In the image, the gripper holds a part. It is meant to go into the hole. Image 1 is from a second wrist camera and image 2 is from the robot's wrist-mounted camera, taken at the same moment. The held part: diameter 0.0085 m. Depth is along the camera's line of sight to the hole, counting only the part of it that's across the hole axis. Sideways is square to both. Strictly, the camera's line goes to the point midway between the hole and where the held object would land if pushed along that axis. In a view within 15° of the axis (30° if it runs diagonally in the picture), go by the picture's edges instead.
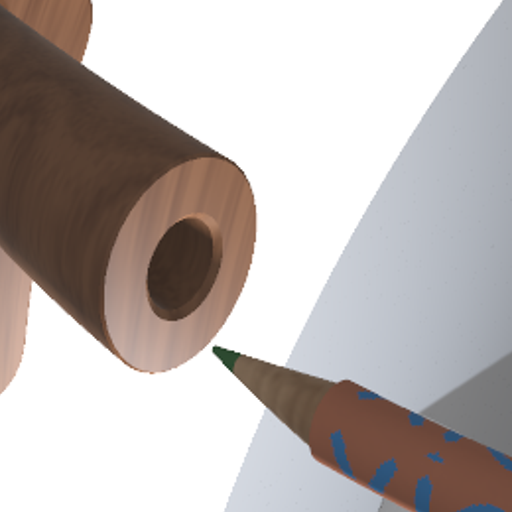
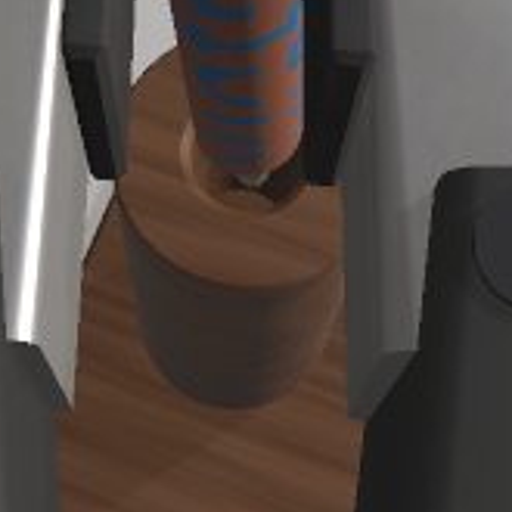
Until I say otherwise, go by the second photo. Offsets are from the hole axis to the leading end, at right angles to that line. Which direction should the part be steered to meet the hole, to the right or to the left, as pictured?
It should be steered to the left.
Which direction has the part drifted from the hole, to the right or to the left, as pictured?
It has drifted to the right.
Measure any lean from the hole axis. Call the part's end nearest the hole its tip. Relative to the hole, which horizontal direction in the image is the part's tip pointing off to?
Right
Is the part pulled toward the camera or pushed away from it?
pulled
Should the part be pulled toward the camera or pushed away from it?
pushed
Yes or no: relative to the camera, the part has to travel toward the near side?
No
